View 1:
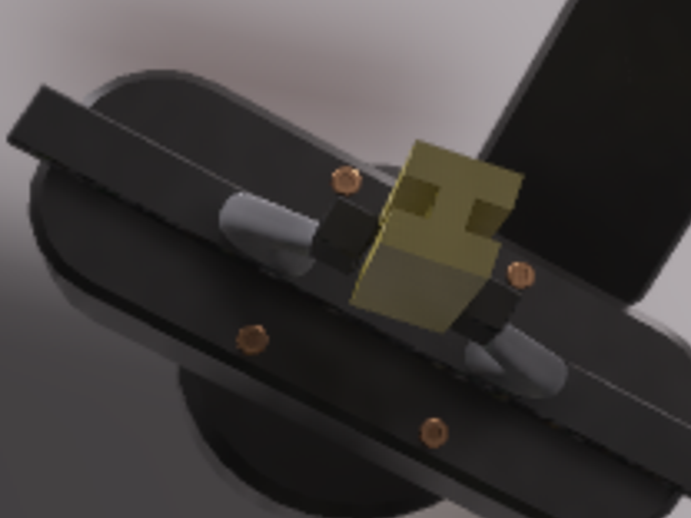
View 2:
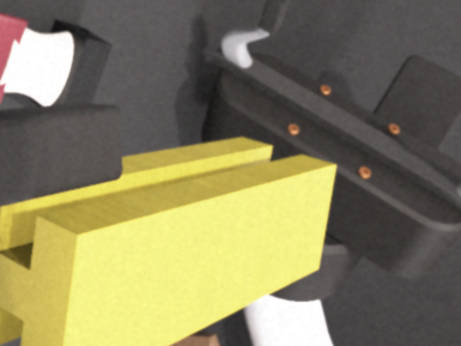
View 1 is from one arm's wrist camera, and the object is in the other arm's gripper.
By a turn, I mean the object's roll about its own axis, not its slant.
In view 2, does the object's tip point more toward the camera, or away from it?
away

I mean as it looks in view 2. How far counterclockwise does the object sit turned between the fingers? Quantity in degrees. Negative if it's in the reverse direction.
-10

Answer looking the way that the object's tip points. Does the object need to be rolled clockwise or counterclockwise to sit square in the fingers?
counterclockwise

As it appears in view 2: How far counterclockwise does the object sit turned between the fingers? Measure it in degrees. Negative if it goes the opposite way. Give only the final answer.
-10
